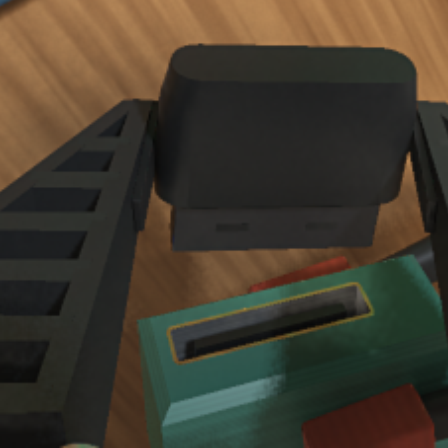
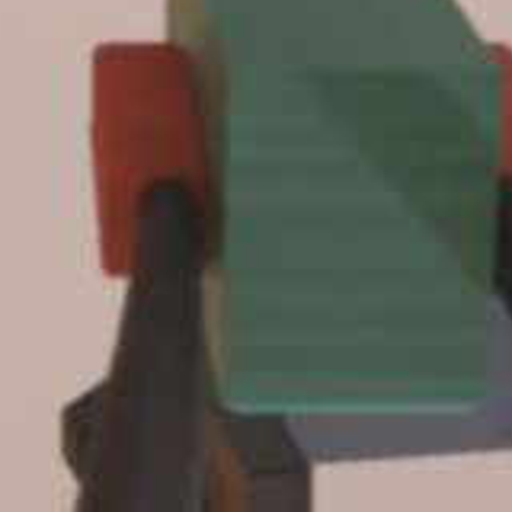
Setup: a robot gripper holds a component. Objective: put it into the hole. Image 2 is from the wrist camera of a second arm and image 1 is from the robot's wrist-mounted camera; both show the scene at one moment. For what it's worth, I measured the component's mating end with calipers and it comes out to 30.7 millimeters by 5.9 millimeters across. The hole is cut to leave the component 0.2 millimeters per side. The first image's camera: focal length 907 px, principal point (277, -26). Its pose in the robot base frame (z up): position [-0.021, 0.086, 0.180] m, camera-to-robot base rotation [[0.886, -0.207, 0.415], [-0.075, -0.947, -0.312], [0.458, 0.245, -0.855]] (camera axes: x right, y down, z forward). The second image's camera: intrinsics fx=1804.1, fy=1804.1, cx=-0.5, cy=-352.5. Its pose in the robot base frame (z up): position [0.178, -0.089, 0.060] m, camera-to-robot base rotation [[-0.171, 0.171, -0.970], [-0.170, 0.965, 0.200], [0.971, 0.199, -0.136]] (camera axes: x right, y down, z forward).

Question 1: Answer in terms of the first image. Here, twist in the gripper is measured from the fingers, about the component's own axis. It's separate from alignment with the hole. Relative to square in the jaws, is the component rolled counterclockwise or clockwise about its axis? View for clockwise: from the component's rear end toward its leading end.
counterclockwise
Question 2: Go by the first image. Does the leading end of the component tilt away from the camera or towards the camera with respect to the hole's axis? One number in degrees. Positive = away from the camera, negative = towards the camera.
-1
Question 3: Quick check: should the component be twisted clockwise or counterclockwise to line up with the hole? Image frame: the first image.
counterclockwise
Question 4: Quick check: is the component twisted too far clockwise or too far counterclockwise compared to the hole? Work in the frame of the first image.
clockwise
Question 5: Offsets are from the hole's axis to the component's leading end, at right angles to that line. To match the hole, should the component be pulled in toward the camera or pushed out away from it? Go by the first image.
Pulled in
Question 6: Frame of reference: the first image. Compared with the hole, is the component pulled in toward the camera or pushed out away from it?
Pushed out
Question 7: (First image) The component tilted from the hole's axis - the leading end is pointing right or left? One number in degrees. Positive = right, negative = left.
-6
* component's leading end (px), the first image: (271, 237)
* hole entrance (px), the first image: (271, 321)
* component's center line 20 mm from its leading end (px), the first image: (286, 129)
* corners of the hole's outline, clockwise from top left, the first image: (169, 330), (356, 284), (371, 312), (178, 362)
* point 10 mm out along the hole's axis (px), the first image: (271, 274)
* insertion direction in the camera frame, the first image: [0.00, 0.89, 0.45]
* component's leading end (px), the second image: (229, 384)
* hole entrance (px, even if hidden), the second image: (274, 239)
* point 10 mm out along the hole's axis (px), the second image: (271, 341)
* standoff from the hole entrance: 0.0136 m
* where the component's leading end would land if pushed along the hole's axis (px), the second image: (232, 245)
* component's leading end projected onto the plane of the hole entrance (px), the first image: (270, 301)
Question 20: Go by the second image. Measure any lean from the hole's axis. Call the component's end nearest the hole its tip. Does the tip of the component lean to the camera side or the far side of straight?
It leans to the far side, by 6°.
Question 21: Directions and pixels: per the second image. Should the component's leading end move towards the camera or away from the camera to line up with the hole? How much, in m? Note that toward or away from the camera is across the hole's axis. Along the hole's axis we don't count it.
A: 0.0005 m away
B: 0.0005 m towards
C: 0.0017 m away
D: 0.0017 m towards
C
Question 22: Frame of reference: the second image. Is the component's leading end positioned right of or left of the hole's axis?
left
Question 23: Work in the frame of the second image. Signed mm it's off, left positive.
3.7 mm
